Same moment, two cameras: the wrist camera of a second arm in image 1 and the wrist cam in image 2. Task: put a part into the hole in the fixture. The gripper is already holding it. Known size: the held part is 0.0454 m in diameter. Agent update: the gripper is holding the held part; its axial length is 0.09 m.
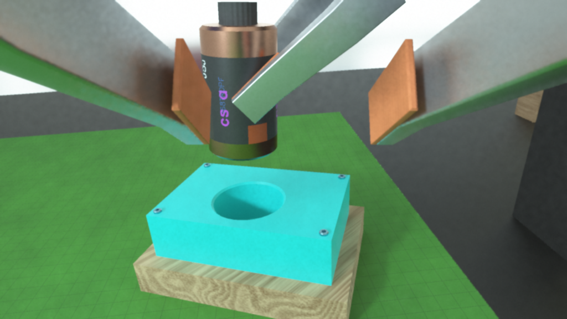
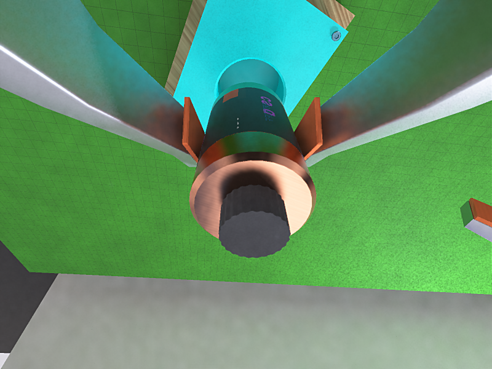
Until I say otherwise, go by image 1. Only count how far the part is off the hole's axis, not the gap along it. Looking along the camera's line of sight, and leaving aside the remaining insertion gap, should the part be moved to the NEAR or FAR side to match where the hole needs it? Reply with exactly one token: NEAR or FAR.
NEAR

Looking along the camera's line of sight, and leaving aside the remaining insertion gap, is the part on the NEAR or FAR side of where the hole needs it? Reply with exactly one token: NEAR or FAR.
FAR

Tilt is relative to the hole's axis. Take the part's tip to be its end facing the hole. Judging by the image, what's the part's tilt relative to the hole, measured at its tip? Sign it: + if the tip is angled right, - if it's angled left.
-3°

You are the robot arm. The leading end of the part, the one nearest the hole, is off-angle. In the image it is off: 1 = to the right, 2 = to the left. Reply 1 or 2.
2
